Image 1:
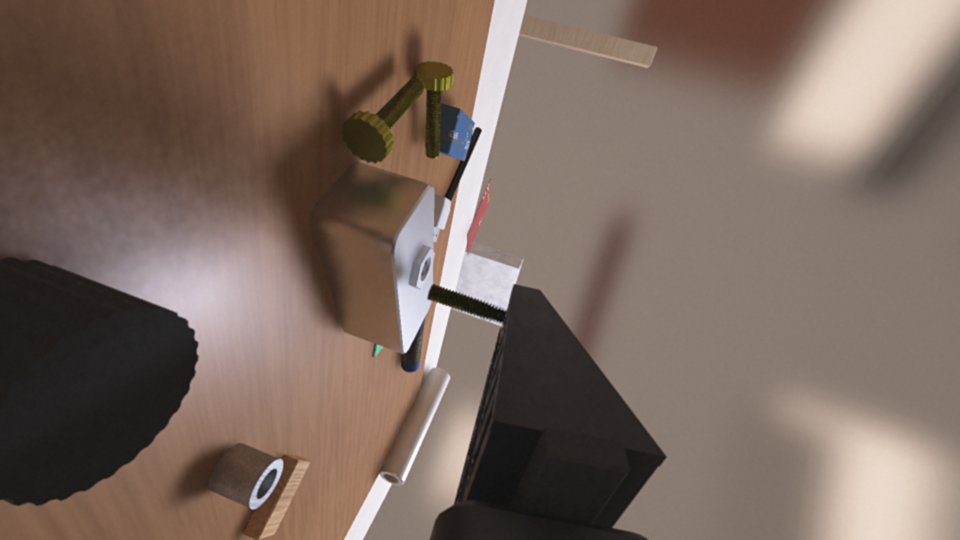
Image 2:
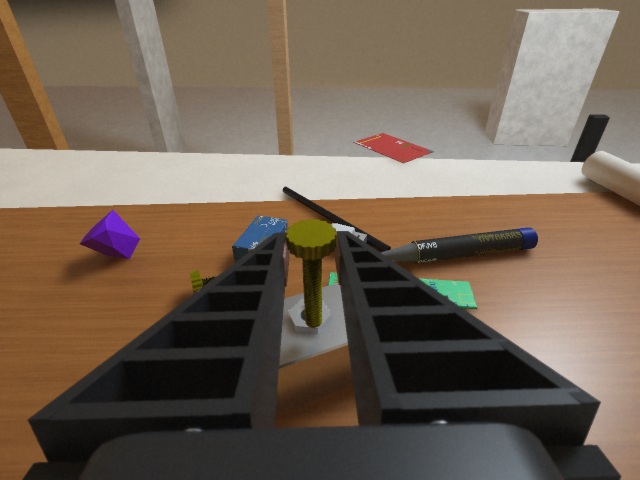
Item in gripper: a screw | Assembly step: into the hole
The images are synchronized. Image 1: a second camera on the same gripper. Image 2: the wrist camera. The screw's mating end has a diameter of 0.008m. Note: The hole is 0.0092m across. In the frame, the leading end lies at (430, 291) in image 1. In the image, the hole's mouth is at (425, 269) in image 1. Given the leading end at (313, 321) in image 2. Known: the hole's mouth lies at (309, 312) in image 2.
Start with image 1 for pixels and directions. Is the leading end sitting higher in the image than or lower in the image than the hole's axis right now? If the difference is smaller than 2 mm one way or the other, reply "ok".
Lower
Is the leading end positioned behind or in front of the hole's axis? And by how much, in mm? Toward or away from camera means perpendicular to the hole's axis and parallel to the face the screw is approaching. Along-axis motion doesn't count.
9.5 mm in front
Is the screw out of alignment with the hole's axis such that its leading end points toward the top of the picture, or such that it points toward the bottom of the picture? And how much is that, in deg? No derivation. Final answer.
0 deg
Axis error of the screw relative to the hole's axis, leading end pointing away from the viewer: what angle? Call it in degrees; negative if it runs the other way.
0
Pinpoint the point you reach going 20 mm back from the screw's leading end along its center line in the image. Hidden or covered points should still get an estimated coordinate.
(473, 306)
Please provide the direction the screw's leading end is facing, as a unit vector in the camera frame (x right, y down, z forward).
[-0.94, -0.31, 0.12]
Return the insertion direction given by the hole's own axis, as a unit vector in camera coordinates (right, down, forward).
[-0.94, -0.31, 0.12]
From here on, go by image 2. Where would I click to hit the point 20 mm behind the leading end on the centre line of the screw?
(312, 289)
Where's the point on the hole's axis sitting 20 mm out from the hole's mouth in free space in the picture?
(308, 282)
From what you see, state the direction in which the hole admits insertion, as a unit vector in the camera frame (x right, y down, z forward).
[0.02, 0.82, 0.57]
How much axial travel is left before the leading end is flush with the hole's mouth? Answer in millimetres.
7.7 mm
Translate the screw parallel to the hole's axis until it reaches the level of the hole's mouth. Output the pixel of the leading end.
(313, 333)
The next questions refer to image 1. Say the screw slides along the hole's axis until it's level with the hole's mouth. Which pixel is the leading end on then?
(414, 286)
